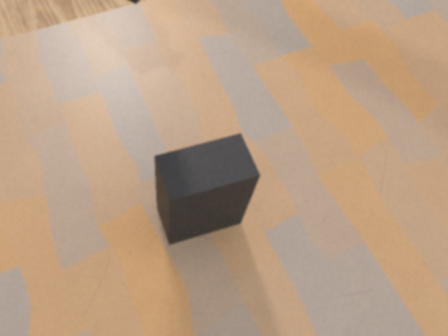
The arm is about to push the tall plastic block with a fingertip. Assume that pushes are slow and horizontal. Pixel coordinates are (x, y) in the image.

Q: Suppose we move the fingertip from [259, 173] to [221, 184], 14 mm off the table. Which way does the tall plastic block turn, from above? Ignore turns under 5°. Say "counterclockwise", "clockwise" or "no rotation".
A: counterclockwise
